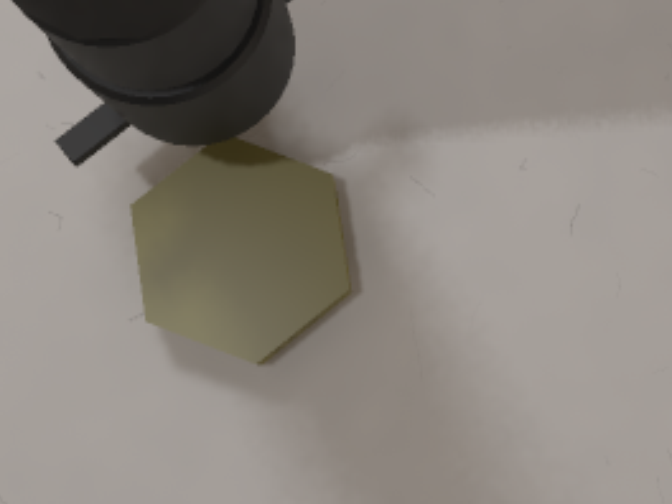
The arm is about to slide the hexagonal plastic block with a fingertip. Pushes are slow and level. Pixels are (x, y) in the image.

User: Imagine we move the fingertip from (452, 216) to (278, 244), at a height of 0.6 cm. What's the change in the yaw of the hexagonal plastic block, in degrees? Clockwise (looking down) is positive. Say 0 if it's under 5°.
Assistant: 0
